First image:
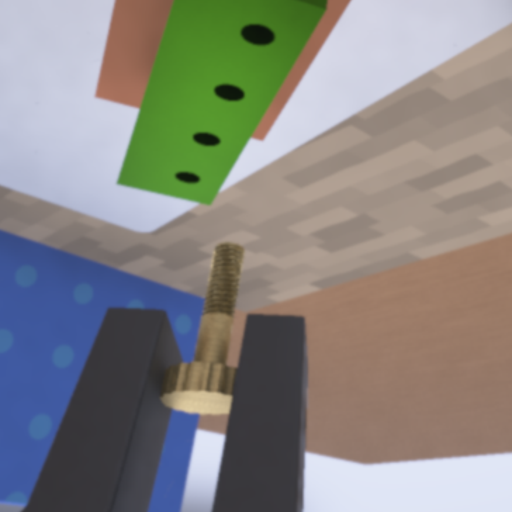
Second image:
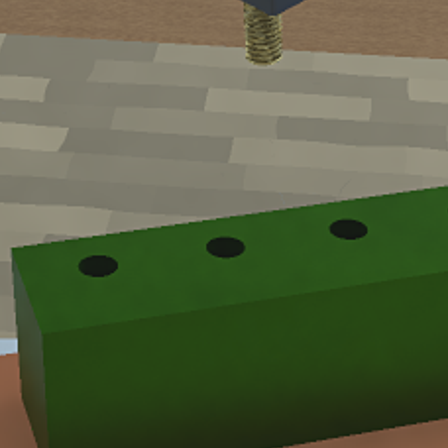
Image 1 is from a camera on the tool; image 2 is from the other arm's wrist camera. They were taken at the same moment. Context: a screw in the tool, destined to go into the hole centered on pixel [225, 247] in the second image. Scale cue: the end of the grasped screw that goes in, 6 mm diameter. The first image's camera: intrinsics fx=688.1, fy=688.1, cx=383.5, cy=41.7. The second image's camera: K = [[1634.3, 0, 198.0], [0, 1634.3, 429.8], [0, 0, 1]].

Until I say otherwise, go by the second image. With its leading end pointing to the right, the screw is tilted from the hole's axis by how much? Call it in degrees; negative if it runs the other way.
4
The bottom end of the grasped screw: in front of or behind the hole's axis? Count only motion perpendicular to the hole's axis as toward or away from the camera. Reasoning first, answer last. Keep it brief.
The second image: leading end at (264, 57), hole at (225, 247)
The first image: leading end at (229, 248), hole at (229, 92)
Let g be the gap along the axis, d the offset away from the second image's camera, and s the offset to the right in the second image
s ≈ 5.3 mm
In the second image it looks 30.0 mm out along the axis: 0.84 g + 0.54 d - 0.01 s = 30.0
In the first image it looks 6.9 mm across the axis (right is positive): 0.9 d - 0.43 s = 6.9
Solving: g = 29.2 mm, d = 10.2 mm
Answer: behind
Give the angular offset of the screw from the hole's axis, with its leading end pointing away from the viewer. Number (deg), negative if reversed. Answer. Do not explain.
1
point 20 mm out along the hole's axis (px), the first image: (209, 179)
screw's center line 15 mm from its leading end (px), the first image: (216, 327)
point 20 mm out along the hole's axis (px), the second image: (228, 139)
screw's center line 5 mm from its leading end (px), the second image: (263, 28)
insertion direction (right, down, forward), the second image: [-0.01, 0.78, 0.63]
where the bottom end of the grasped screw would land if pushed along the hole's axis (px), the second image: (257, 216)
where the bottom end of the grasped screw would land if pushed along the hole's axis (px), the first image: (255, 120)
